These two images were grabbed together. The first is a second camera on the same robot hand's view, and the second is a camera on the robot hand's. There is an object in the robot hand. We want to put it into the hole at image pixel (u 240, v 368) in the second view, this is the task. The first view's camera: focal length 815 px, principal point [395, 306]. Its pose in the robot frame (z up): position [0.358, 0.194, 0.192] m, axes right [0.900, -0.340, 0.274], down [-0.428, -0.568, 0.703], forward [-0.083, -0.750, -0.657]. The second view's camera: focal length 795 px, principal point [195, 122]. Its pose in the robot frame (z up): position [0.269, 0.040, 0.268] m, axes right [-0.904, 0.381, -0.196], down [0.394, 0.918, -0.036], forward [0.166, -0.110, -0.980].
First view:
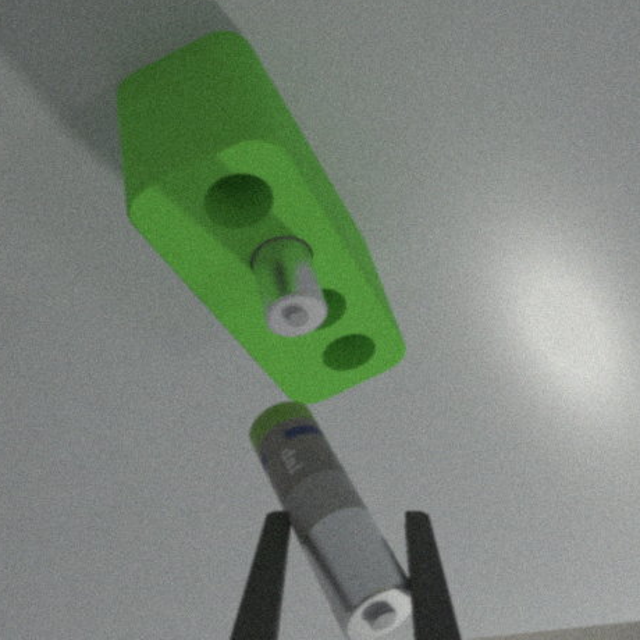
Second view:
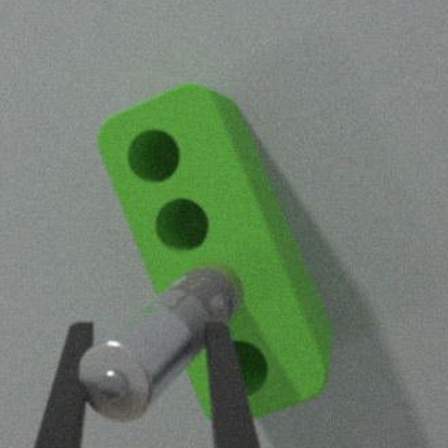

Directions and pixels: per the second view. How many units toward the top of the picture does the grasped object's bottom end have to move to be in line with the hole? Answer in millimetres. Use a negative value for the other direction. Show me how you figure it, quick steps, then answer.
Tip at [214, 290], hole at [240, 368]
Gap along the axis ≈ 41.5 mm
Pushed straight in, it lands at [240, 264]
Its miss has a component of 104.0 px toward the top of the picture
Scale that way ≈ 3.61 px/mm
Offset = 104.0 / 3.61 = 28.8 mm
So: -28.8
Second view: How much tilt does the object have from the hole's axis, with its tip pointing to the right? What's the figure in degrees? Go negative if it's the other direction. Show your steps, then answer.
Tip at [214, 290]
50 mm back along its center line: [113, 383]
If it were straight, that would be at [163, 341]
The difference has a component of 51.8 px to the left
At about 5.74 px/mm, that's 51.8 / 5.74 = 9.0 mm
Its tail end leans asin(9.0 / 50) = 10° that way, so its tip points to the right
So: +10
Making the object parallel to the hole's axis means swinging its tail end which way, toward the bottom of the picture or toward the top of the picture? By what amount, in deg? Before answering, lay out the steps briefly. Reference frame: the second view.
Tip at [214, 290]
50 mm back along its center line: [113, 383]
If it were straight, that would be at [163, 341]
The difference has a component of 47.1 px toward the bottom of the picture
At about 5.99 px/mm, that's 47.1 / 5.99 = 7.9 mm
Its tail end leans asin(7.9 / 50) = 9° that way, so its tip points toward the top of the picture
So: up, 9 degrees
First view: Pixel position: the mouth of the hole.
[239, 201]
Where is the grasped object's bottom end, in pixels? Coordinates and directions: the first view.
[280, 426]
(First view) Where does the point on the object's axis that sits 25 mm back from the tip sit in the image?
[325, 509]
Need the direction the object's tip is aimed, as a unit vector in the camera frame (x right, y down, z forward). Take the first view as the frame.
[-0.44, -0.54, 0.71]
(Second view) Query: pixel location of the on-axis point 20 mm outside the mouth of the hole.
[228, 389]
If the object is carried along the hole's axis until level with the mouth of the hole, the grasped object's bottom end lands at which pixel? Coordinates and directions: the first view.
[250, 292]
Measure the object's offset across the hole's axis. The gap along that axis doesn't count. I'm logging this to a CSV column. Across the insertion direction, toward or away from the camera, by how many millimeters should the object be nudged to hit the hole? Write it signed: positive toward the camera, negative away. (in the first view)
28.7
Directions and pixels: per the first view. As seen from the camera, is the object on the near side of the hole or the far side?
far
